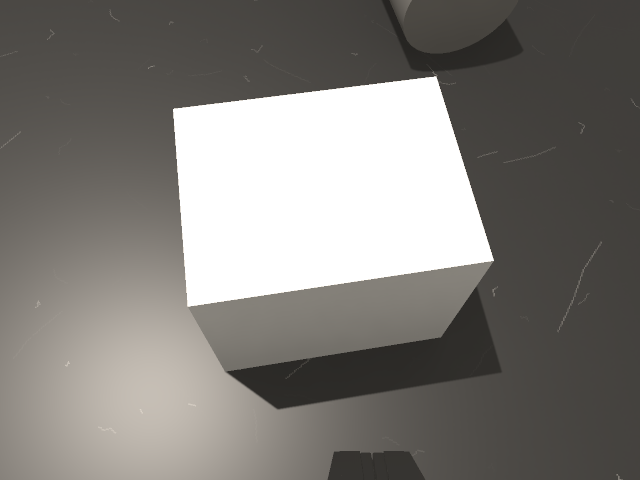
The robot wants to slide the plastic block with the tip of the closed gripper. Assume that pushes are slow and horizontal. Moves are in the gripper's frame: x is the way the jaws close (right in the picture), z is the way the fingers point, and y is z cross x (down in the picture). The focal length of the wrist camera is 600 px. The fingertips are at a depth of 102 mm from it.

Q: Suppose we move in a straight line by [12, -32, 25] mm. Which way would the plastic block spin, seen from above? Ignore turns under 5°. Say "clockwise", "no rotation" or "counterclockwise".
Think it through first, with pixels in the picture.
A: The push goes from [370, 475] to [421, 255].
In the picture, it goes mostly up.
The center of mass is at [322, 235].
The push's line passes right of the center of mass.
Pushing up, right of the center of mass, turns it counterclockwise.
Answer: counterclockwise

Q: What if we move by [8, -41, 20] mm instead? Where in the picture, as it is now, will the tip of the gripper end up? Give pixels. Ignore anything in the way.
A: [407, 214]

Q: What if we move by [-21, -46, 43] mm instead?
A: [265, 175]

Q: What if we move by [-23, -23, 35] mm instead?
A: [253, 283]
